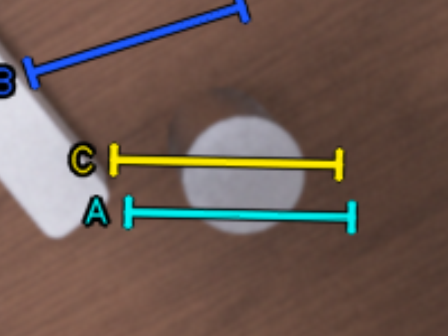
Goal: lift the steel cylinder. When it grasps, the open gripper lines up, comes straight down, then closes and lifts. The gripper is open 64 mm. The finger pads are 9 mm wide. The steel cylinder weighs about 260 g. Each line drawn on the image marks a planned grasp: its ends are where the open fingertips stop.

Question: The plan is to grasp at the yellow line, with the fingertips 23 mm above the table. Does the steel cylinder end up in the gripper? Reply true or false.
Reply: true
